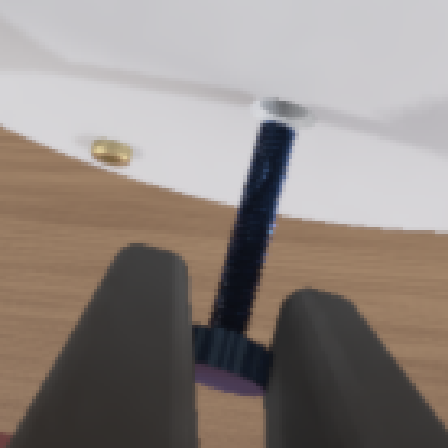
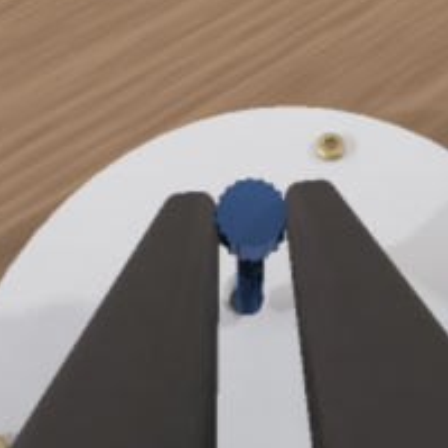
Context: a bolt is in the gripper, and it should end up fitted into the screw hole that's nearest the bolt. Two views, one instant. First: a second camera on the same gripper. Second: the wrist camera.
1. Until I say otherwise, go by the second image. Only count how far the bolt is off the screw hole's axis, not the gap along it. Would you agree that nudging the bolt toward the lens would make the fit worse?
Yes

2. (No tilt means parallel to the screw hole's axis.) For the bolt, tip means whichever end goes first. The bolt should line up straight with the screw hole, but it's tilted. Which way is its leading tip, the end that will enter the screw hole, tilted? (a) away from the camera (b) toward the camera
b

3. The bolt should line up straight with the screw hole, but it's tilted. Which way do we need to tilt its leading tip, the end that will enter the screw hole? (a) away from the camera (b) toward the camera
a

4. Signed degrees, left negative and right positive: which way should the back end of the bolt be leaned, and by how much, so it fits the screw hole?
-3.7°
